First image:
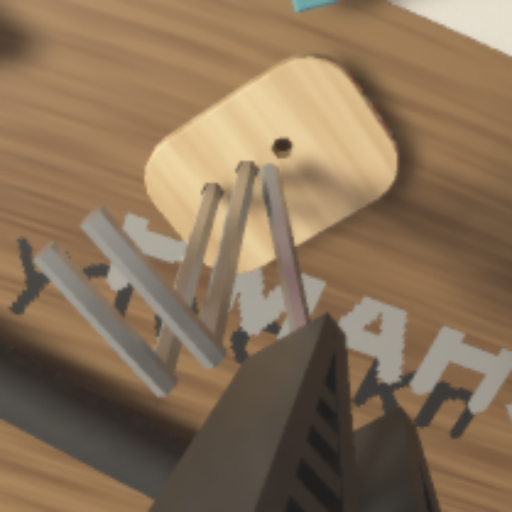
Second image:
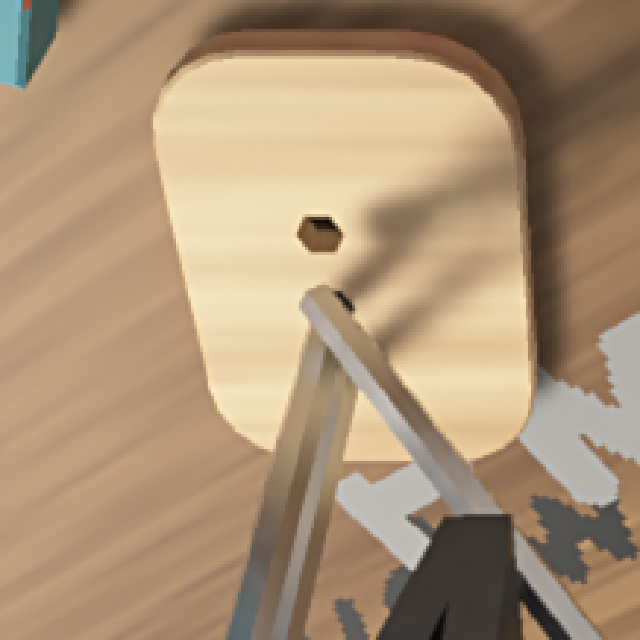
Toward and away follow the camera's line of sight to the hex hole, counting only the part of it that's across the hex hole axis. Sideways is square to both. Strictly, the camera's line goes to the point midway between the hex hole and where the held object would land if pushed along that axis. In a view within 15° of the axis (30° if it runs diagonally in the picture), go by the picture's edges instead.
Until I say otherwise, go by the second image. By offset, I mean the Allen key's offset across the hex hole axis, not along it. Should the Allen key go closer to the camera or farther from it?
Closer
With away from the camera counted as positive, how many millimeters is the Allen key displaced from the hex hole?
2 mm
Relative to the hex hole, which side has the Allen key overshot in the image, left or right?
Right
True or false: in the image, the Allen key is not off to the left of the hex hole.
True
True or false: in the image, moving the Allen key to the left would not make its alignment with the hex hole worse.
True
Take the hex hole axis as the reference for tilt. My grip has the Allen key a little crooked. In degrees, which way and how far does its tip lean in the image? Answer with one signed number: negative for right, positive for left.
34.6°
